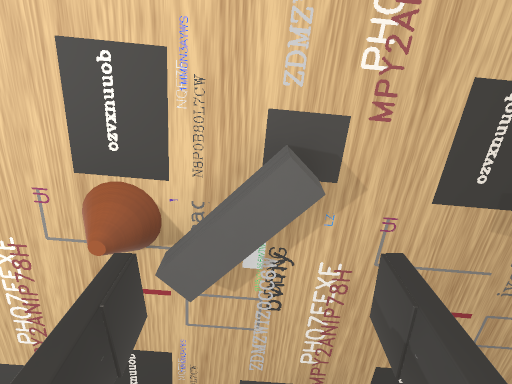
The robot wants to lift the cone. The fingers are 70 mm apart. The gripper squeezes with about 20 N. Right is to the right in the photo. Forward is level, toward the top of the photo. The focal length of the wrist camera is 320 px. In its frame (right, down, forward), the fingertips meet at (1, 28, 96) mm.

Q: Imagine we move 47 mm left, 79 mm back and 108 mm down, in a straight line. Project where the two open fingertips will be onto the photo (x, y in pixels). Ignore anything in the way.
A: (143, 273) and (241, 273)

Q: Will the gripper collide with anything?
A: No.
